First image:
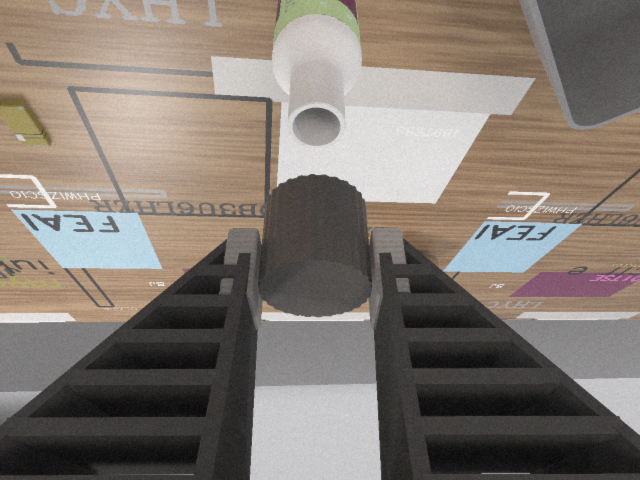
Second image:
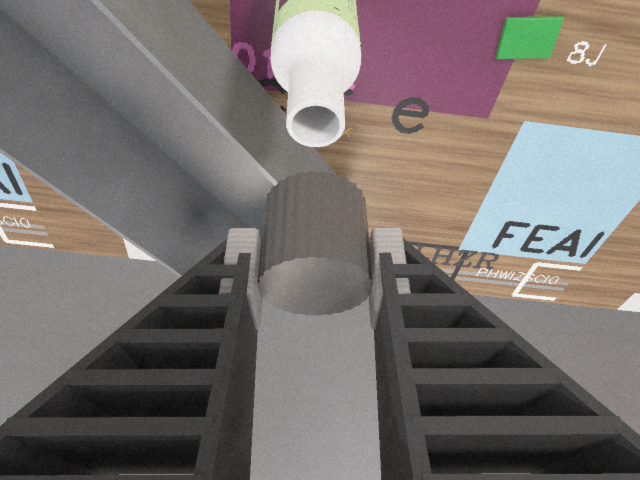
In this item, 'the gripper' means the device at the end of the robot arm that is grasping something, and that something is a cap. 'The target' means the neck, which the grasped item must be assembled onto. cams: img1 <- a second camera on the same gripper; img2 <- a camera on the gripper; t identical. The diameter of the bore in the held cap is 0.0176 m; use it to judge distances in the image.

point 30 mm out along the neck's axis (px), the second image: (315, 213)
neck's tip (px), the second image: (315, 125)
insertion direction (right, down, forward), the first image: [0.00, -0.80, 0.60]
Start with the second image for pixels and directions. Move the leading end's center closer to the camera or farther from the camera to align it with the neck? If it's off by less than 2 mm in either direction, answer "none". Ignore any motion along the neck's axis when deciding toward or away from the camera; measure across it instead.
none
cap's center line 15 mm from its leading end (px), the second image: (315, 262)
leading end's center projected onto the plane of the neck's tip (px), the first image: (316, 128)
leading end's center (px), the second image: (315, 207)
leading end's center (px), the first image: (315, 209)
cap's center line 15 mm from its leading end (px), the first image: (315, 264)
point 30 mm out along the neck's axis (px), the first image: (316, 213)
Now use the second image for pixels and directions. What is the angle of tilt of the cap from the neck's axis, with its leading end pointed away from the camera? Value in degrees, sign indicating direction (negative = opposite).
0
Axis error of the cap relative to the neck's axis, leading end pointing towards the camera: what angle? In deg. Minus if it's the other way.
0
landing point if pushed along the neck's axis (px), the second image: (316, 124)
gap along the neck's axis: 28.5 mm
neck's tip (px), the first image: (316, 127)
